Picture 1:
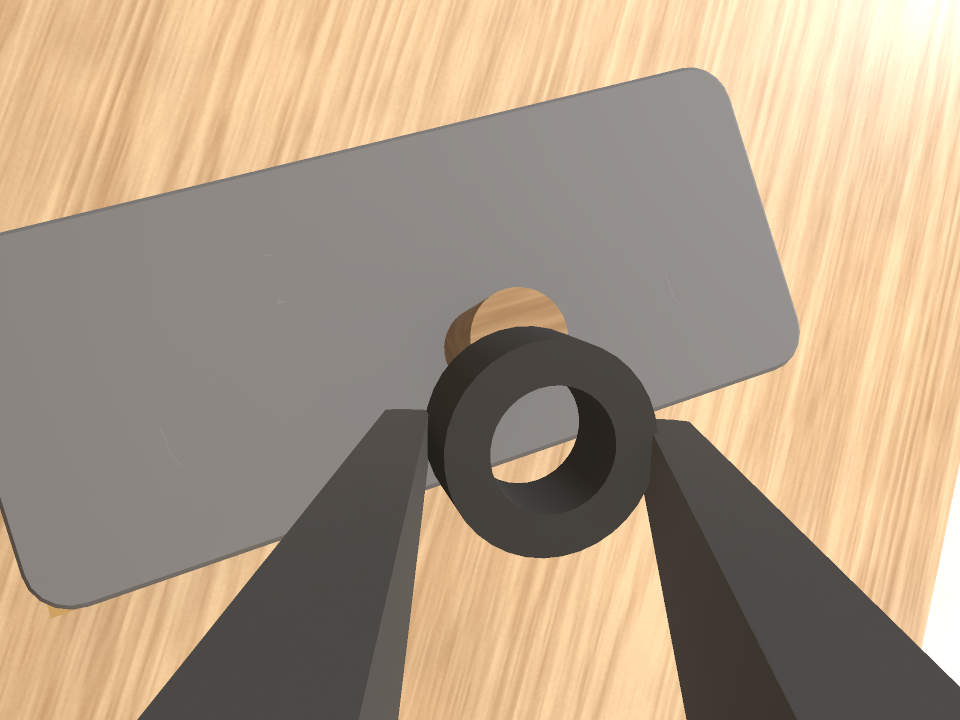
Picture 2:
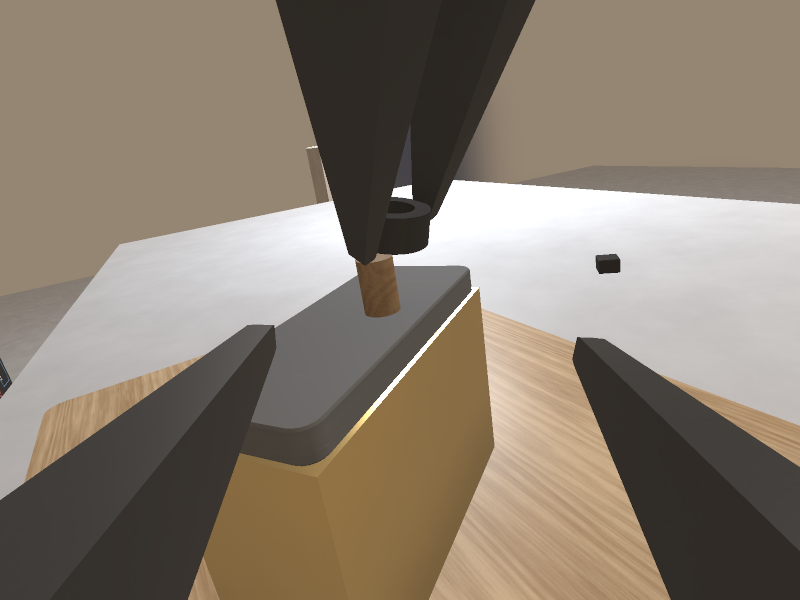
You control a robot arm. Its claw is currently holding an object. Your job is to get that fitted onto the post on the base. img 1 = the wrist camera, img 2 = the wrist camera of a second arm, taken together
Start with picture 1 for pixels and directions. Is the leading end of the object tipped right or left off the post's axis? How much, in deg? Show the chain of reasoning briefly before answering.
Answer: Leading end at [523, 425]
10 mm back along its center line: [552, 448]
If it were straight, that would be at [548, 427]
The difference has a component of 4.1 px right
At about 9.42 px/mm, that's 4.1 / 9.42 = 0.4 mm
Its rear end leans asin(0.4 / 10) = 2° that way, so its leading end points left
Final answer: left, 2°
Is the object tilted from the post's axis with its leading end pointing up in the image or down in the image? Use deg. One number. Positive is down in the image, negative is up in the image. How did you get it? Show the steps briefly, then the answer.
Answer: Leading end at [523, 425]
10 mm back along its center line: [552, 448]
If it were straight, that would be at [548, 427]
The difference has a component of 21.8 px down in the image
At about 9.86 px/mm, that's 21.8 / 9.86 = 2.2 mm
Its rear end leans asin(2.2 / 10) = 13° that way, so its leading end points up in the image
Final answer: -13
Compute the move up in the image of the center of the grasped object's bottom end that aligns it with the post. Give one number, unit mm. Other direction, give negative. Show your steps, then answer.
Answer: Leading end at [523, 425], post at [519, 337]
Gap along the axis ≈ 6.3 mm
Pushed straight on, it lands at [509, 425]
Its miss has a component of 87.8 px down in the image
Scale that way ≈ 8.26 px/mm
Offset = 87.8 / 8.26 = 10.6 mm
Final answer: 10.6
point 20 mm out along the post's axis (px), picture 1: [571, 319]
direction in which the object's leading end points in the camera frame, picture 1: [-0.26, -0.16, 0.95]
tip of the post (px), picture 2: [373, 257]
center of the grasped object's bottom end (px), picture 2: [390, 241]
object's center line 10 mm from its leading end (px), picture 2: [392, 209]
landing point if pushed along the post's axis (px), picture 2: [394, 261]
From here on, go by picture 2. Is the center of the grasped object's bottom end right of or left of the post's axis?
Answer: right
